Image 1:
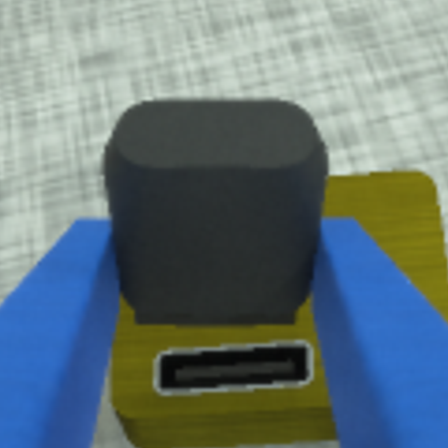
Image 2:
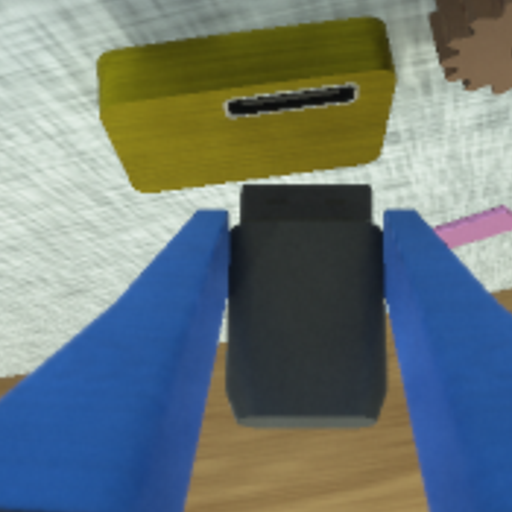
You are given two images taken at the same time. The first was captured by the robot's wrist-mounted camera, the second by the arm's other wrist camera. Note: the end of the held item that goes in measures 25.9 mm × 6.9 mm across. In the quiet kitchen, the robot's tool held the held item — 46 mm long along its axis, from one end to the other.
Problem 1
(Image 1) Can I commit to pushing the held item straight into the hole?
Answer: Not yet. Swing the held item's back end 7° left and 7° away from the camera, pivoting on its tip. Shift the held item 1.0 mm away from the camera. Then guide it straight in.
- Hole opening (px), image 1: [233, 367]
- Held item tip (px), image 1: [215, 307]
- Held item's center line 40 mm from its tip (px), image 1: [215, 162]
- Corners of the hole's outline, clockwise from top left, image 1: [159, 354], [307, 343], [309, 381], [158, 391]
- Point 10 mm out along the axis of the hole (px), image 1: [225, 337]
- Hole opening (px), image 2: [291, 100]
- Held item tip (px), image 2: [306, 191]
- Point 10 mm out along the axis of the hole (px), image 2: [298, 144]
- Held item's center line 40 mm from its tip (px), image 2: [306, 388]
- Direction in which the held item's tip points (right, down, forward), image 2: [0.00, -0.90, 0.44]
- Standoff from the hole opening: 20.8 mm
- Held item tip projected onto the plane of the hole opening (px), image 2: [291, 98]
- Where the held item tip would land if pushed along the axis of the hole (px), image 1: [232, 373]

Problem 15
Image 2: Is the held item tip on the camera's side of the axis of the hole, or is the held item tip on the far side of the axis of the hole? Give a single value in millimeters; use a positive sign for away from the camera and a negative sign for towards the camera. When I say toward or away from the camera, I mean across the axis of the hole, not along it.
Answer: -1.0
